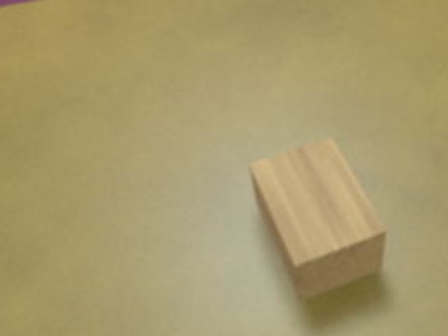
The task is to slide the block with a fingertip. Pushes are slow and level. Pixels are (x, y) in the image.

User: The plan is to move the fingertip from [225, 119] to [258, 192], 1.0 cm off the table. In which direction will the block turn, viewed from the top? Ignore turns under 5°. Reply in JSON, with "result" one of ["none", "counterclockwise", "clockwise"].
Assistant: {"result": "counterclockwise"}
